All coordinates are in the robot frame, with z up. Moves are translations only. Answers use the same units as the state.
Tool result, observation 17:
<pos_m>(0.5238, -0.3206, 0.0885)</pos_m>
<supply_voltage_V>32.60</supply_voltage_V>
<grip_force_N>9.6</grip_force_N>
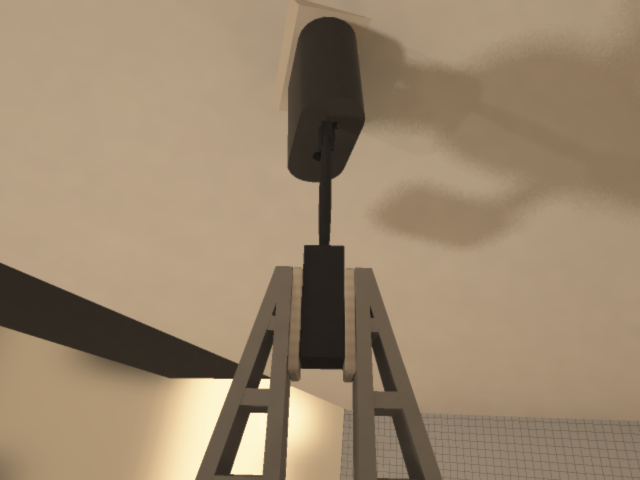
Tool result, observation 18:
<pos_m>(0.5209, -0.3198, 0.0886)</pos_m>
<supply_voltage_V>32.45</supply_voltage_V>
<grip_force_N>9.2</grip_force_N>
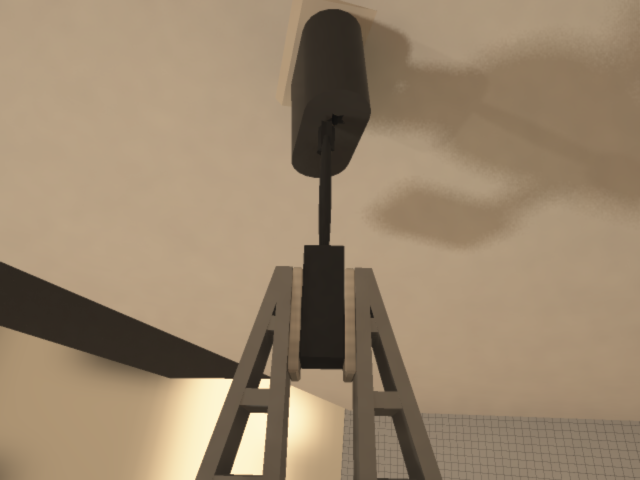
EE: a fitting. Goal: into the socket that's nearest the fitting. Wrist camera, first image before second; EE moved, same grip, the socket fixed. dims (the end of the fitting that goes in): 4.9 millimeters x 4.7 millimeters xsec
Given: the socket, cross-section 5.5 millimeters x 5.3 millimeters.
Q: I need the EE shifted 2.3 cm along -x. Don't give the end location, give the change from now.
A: (-0.0230, 0.0000, 0.0000)

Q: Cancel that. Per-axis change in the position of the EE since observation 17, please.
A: (-0.0029, 0.0008, 0.0001)
